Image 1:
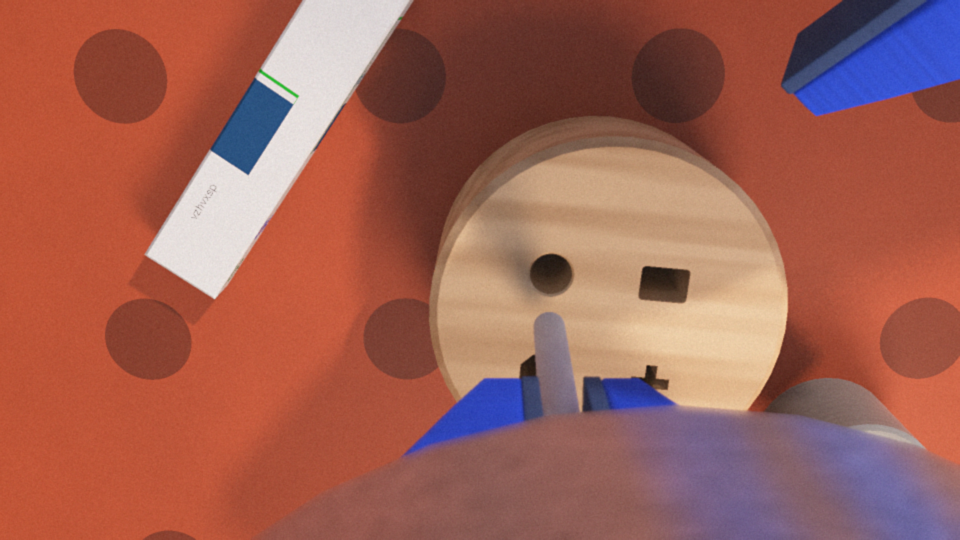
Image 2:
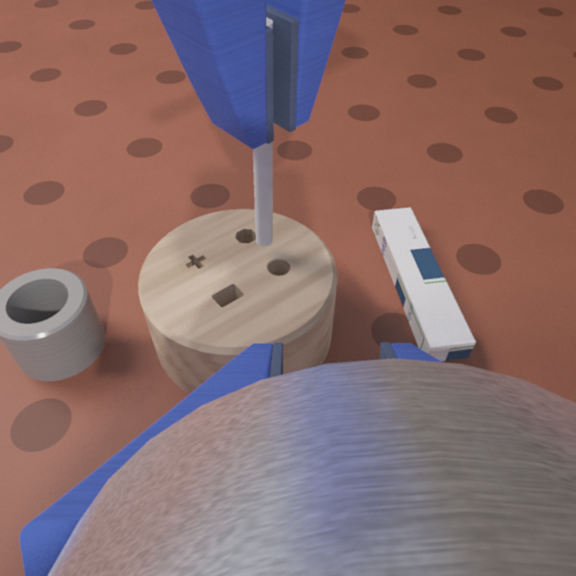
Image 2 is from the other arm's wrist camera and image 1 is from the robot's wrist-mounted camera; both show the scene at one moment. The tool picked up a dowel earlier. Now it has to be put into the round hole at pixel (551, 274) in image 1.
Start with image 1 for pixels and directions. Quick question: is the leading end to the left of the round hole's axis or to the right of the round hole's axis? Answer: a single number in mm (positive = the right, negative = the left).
-2.2

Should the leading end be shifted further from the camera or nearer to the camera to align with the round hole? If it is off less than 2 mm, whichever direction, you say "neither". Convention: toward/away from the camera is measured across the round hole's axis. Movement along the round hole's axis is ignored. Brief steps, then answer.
Image 1: leading end at (549, 326), round hole at (551, 274)
Image 2: leading end at (264, 240), round hole at (279, 266)
Let g be the gap along the axis, d the offset away from image 1's camera, and s the offset to the right in image 1
s ≈ -2.2 mm
In image 1 it looks 9.1 mm out along the axis: 0.28 g + 0.96 d + 0.02 s = 9.1
In image 2 it looks 9.0 mm out along the axis: 0.7 g + 0.42 d - 0.58 s = 9.0
Solving: g = 6.4 mm, d = 7.6 mm
Final answer: nearer

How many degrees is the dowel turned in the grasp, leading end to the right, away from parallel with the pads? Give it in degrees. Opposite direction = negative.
1

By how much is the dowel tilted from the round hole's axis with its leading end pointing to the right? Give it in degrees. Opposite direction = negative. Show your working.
Leading end at (549, 326)
30 mm back along its center line: (557, 391)
If it were straight, that would be at (560, 393)
The difference has a component of 3.4 px to the left
At about 6.72 px/mm, that's 3.4 / 6.72 = 0.5 mm
Its back end leans asin(0.5 / 30) = 1° that way, so its leading end points to the right
Final answer: 1

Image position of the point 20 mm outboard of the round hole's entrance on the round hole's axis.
(558, 308)

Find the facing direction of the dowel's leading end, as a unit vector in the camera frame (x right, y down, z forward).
[0.02, -0.26, 0.96]

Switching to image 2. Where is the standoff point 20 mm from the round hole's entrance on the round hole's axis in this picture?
(278, 222)

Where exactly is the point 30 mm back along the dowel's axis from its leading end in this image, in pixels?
(263, 165)

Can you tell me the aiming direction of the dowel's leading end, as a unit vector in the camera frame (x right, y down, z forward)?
[-0.03, 0.68, 0.73]

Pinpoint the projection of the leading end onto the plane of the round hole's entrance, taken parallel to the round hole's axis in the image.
(264, 254)

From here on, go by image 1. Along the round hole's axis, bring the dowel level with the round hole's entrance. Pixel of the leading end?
(547, 315)
